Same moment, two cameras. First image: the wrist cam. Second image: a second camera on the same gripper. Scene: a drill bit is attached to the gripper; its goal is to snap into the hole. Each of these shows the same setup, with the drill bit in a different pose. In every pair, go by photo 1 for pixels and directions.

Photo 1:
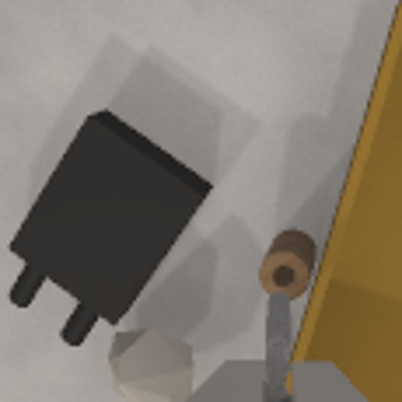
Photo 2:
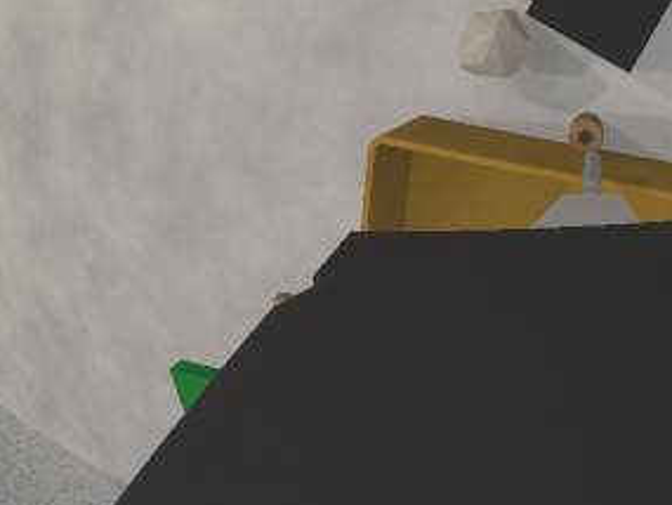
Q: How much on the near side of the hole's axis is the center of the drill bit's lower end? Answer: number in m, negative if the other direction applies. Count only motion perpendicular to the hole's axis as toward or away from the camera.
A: +0.003

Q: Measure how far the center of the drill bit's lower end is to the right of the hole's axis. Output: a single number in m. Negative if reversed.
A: +0.001
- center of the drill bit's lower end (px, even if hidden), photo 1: (278, 302)
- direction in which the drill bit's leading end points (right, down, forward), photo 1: [0.02, -0.25, 0.97]

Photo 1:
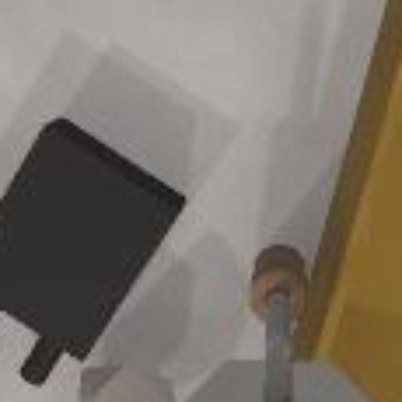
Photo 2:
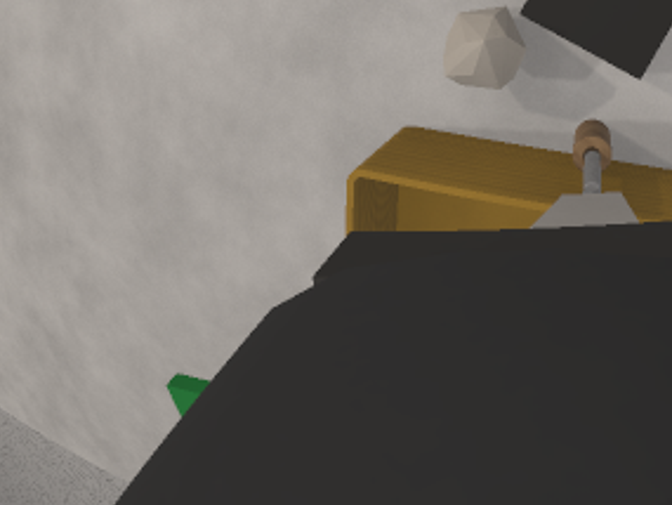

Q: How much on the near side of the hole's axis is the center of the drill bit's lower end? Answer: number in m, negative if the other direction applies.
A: 0.000

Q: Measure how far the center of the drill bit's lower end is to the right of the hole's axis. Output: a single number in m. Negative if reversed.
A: 0.000
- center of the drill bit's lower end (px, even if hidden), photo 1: (278, 302)
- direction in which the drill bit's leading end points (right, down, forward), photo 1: [0.02, -0.25, 0.97]

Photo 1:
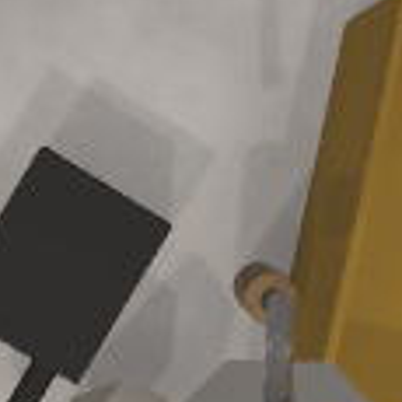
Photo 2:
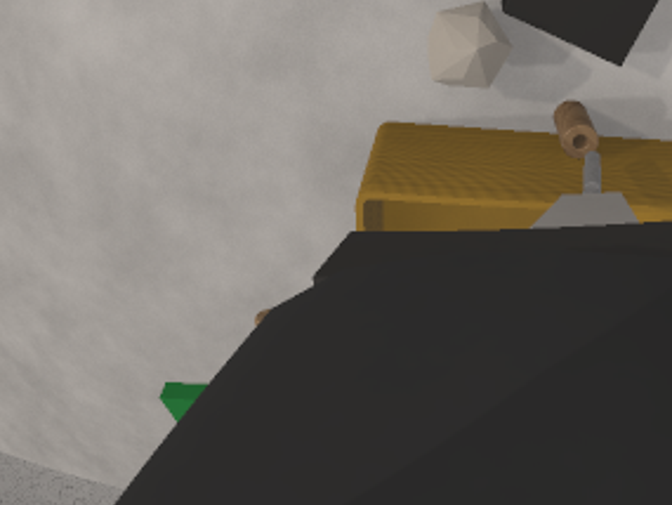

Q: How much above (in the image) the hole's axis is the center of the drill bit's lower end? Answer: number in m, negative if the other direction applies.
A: +0.002

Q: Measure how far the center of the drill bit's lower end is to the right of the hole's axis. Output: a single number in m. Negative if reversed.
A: -0.001
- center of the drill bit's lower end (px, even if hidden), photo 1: (278, 302)
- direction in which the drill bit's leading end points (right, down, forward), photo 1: [0.02, -0.25, 0.97]
